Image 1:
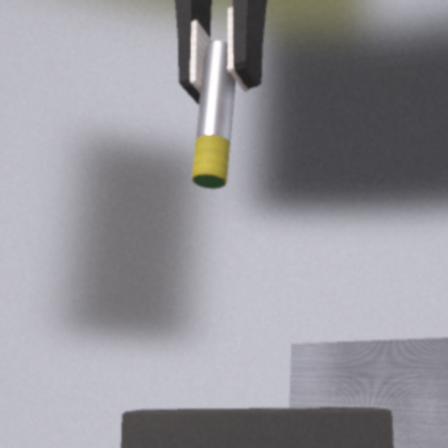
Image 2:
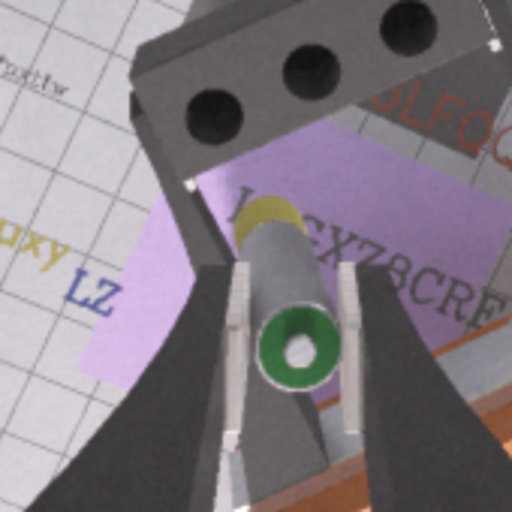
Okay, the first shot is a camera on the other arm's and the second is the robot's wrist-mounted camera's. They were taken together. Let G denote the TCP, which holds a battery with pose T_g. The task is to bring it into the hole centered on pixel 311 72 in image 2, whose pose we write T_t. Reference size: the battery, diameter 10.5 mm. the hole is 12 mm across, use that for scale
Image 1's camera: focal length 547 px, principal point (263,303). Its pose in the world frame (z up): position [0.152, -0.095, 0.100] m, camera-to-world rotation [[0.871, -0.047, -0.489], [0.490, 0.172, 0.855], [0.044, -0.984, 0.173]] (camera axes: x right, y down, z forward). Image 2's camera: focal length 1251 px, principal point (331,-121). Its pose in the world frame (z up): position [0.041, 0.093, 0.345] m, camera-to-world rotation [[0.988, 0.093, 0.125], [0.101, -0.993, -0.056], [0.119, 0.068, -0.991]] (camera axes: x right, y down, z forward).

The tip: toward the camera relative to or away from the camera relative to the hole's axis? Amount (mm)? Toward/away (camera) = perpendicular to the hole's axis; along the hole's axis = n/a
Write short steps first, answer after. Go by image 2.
Image 2: tip at (268,229), hole at (311,72)
Image 1: tip at (209,182), hole at (251,409)
Let g be the gap along the axis, d the offset away from image 2's camera, and s the offset to the right in image 2
s ≈ -11.2 mm
In image 2 it looks 21.0 mm out along the axis: 0.26 g + 0.96 d + 0.08 s = 21.0
In image 1 it looks 66.4 mm out along the axis: 1.0 g - 0.03 d - 0.01 s = 66.4
Solving: g = 66.4 mm, d = 4.8 mm
Answer: away, 4.8 mm

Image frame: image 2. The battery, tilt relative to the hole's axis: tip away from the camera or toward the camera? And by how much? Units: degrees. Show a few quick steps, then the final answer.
Tip at (268,229)
30 mm back along its center line: (287,303)
If it were straight, that would be at (274,319)
The difference has a component of 13.5 px toward the camera
At about 7.64 px/mm, that's 13.5 / 7.64 = 1.8 mm
Its back end leans asin(1.8 / 30) = 3° that way, so its tip points away from the camera
Answer: away, 3°
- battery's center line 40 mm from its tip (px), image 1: (220,62)
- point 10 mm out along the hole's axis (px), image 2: (314,85)
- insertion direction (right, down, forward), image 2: [-0.07, -0.10, 0.99]
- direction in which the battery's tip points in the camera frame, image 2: [-0.13, -0.03, 0.99]
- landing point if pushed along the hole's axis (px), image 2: (260,105)
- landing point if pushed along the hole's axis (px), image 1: (207,409)

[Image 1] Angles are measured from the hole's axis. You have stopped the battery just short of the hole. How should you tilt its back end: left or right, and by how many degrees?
Left, 5°

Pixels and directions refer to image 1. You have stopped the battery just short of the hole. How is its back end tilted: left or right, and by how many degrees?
Right, 5°
